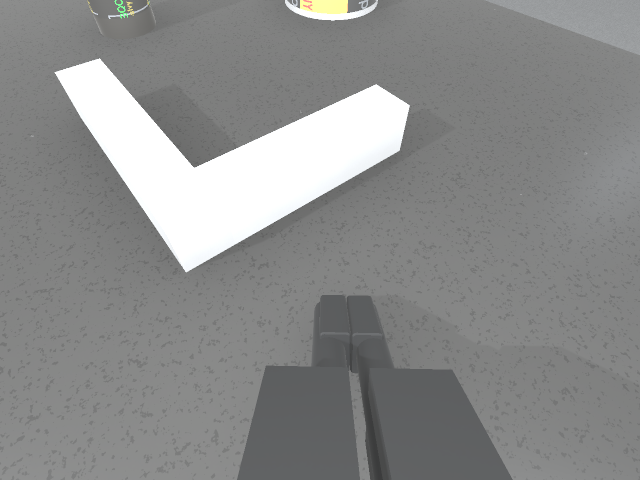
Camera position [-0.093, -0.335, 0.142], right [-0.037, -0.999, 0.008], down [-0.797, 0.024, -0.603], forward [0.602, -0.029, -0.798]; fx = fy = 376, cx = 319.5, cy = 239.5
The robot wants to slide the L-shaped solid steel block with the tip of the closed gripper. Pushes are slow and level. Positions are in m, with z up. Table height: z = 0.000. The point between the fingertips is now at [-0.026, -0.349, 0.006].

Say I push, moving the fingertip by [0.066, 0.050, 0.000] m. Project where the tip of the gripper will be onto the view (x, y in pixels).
[235, 194]

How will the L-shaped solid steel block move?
It slides along with almost no turn.

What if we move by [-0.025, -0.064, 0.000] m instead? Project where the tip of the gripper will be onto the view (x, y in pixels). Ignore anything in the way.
[527, 370]
